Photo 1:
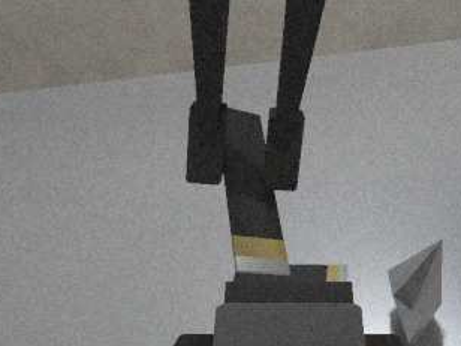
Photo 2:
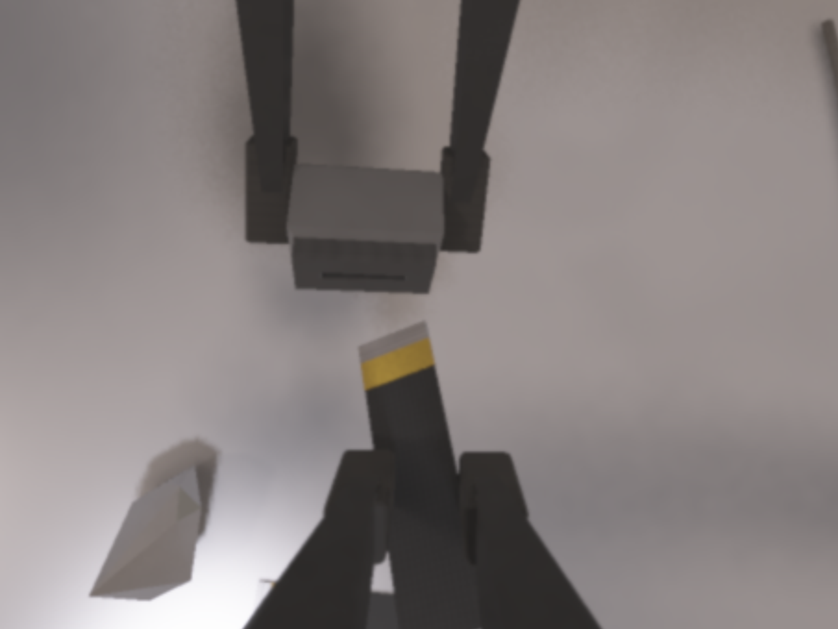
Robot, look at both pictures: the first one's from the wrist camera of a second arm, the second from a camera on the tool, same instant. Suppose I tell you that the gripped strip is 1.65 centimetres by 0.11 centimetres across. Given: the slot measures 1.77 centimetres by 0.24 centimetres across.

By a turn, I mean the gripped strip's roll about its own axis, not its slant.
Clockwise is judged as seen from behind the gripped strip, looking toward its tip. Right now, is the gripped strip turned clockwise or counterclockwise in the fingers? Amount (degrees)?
Counterclockwise, 26°
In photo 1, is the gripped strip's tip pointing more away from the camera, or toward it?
Toward
